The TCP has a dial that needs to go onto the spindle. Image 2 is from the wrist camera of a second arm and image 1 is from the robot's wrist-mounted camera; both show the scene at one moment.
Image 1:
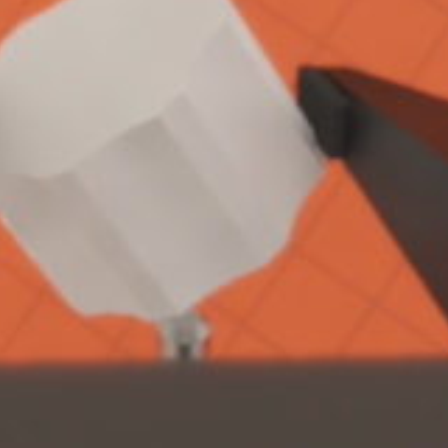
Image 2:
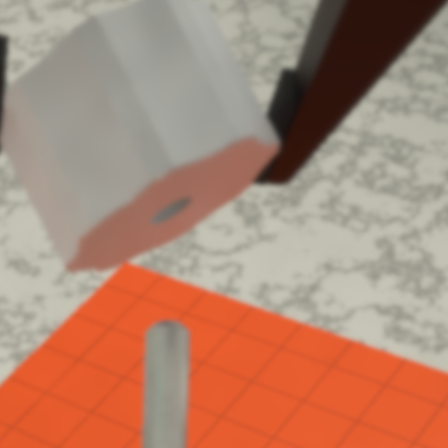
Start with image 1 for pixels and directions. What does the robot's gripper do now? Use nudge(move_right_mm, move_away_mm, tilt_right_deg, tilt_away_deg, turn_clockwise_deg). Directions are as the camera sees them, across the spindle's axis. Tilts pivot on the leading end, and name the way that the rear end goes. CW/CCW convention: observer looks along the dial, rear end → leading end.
nudge(0.0, 0.0, 29, 4, 0)
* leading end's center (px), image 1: (185, 206)
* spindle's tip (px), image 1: (184, 317)
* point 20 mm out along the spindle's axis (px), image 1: (185, 168)
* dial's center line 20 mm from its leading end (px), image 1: (86, 69)
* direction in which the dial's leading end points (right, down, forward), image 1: [0.55, 0.70, 0.45]
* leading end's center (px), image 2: (171, 210)
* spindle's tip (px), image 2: (167, 324)
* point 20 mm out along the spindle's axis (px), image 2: (172, 174)
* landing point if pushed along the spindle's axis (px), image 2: (168, 324)
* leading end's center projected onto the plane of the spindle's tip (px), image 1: (184, 317)

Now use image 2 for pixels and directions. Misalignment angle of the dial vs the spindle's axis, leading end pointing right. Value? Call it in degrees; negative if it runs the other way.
29

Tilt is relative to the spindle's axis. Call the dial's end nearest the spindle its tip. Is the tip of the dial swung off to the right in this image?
Yes.

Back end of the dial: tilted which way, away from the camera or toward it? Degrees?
Toward the camera, 6°

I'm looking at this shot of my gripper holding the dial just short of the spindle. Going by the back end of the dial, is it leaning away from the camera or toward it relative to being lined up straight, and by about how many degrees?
Toward the camera, 6°
